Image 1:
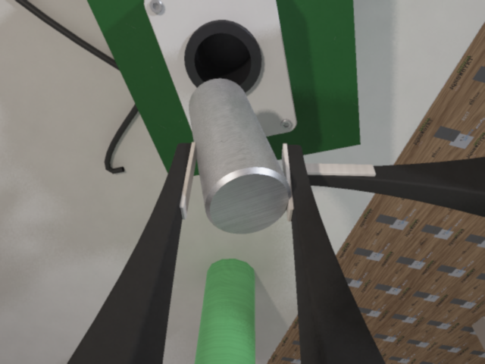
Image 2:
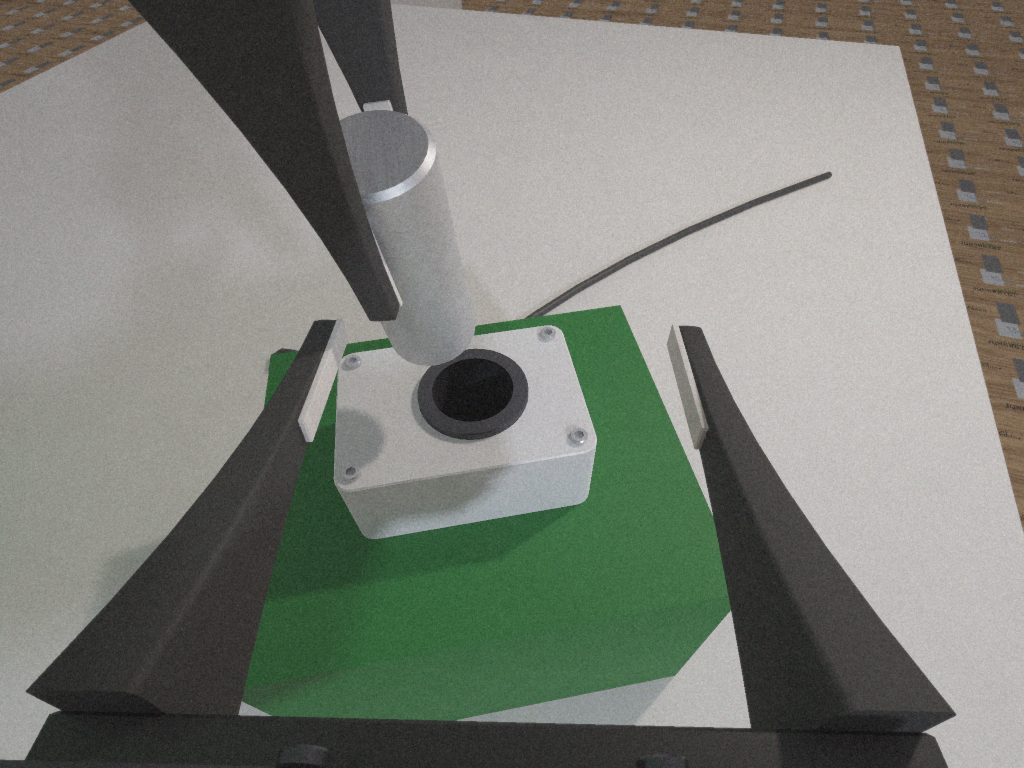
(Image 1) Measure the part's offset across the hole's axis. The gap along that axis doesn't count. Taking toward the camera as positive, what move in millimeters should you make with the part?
9 mm
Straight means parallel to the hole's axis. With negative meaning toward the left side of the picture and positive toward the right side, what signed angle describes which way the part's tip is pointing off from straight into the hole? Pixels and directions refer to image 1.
-13°
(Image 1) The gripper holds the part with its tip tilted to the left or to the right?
The tip is tilted to the left.
